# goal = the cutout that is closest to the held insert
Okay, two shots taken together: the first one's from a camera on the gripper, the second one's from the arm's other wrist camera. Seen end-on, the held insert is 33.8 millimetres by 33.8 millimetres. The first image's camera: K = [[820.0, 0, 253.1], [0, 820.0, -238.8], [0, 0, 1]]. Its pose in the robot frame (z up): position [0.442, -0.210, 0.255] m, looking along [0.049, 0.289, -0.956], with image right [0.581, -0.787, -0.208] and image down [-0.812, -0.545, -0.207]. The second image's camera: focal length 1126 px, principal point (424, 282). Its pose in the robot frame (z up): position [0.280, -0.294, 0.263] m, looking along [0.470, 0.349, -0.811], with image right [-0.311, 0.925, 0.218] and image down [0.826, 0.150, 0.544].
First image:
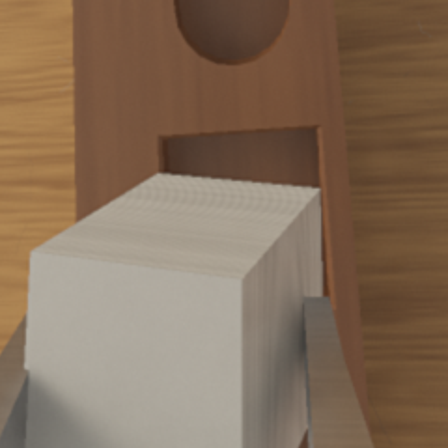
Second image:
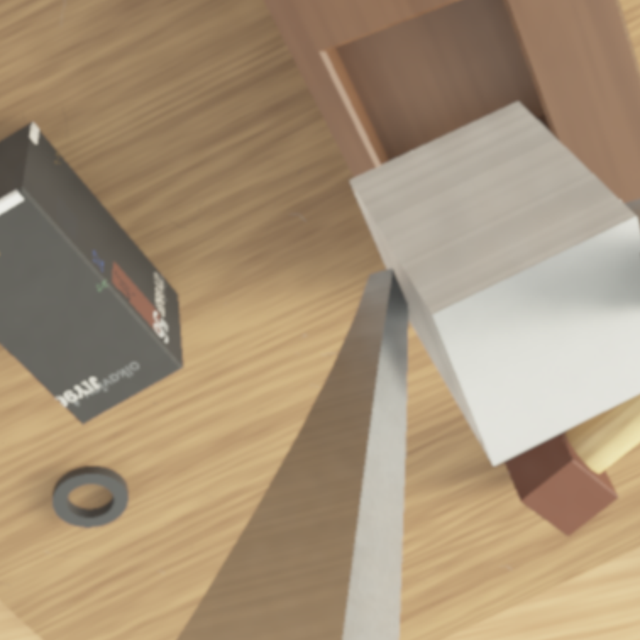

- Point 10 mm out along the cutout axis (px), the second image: (445, 120)
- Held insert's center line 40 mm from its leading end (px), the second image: (547, 328)
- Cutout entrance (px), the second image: (443, 97)
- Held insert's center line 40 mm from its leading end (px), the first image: (144, 379)
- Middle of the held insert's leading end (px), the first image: (236, 276)
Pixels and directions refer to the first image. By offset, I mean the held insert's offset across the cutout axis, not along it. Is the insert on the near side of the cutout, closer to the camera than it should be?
Yes
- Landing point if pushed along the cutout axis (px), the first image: (243, 209)
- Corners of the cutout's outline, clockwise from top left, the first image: (161, 139), (317, 129), (331, 304), (168, 315)
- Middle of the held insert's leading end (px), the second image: (460, 214)
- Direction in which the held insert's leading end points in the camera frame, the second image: [-0.32, -0.50, 0.80]
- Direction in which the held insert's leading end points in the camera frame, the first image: [0.31, 0.21, 0.93]
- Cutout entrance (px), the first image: (244, 220)
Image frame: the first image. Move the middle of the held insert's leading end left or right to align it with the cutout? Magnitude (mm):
Right, 1 mm
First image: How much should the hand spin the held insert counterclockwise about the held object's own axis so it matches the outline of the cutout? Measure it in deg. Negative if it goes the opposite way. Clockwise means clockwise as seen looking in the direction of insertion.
4
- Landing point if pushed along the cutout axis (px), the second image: (447, 106)
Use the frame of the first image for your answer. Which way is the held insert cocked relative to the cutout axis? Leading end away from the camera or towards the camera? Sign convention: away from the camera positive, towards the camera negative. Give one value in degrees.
-2
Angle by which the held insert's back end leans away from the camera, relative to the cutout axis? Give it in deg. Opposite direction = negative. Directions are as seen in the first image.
2
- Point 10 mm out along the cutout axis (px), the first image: (243, 234)
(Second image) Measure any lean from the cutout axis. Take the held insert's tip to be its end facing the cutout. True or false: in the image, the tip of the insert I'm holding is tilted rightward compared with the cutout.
False
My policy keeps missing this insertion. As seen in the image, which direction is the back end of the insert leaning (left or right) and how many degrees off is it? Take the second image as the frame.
Right, 17 degrees
